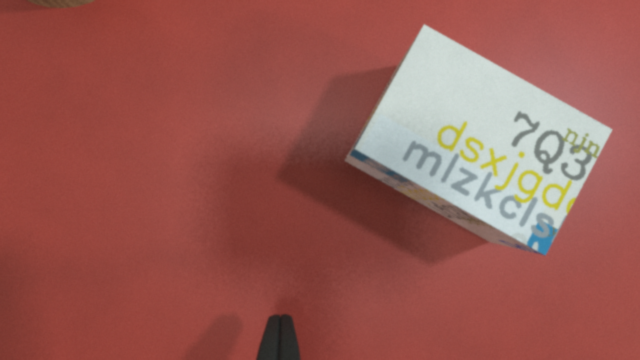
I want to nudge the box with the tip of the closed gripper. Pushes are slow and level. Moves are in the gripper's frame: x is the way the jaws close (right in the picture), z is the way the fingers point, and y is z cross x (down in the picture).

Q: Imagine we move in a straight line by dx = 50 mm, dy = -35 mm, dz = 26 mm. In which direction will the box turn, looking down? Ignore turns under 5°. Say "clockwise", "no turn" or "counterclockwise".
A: no turn
